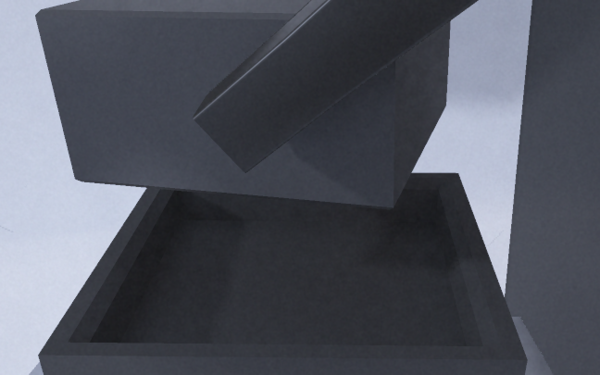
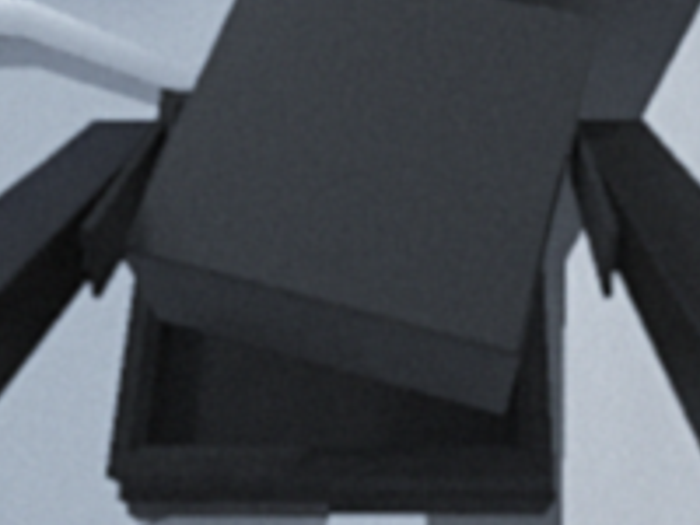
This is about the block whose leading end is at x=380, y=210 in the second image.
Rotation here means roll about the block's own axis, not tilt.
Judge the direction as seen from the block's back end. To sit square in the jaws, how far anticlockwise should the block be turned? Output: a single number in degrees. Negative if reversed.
+15.3
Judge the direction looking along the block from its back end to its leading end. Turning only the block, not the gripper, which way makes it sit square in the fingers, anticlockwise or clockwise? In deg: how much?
15.3 degrees anticlockwise
